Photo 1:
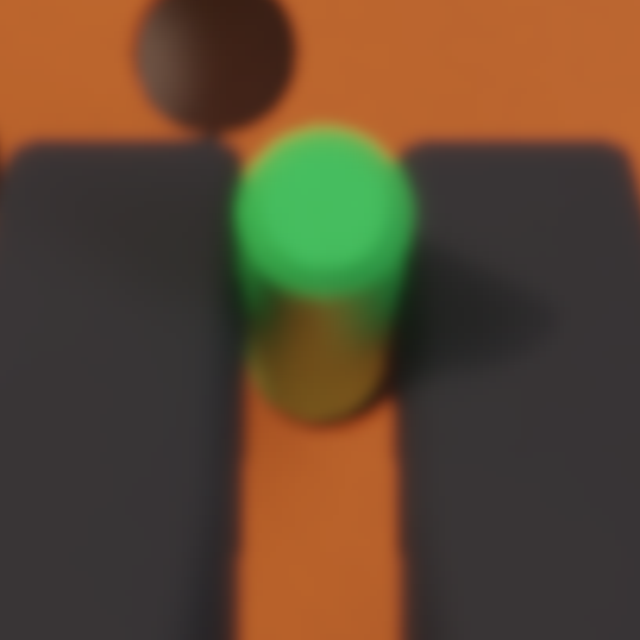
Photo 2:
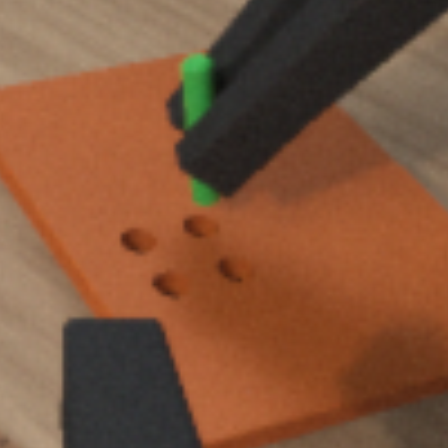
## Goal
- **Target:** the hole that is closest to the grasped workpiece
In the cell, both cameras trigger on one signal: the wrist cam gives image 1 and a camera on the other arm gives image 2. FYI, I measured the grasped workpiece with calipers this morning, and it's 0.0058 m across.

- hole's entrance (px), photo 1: [330, 350]
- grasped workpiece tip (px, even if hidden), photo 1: [315, 357]
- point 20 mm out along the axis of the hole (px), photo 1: [331, 377]
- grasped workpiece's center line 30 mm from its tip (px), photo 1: [324, 221]
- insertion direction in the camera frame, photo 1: [0.00, -0.05, 1.00]
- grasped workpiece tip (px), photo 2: [206, 200]
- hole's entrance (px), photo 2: [201, 226]
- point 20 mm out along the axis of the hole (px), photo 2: [216, 144]
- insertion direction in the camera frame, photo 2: [-0.06, 0.71, 0.71]
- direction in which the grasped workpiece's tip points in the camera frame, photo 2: [0.15, 0.70, 0.70]
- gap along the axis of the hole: 7.1 mm
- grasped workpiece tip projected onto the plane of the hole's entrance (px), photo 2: [201, 228]
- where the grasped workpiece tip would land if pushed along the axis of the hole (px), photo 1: [315, 348]
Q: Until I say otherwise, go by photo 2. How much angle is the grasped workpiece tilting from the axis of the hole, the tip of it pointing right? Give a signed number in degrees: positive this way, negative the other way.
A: 12
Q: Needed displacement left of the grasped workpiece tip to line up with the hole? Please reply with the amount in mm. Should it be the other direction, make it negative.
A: 0.1
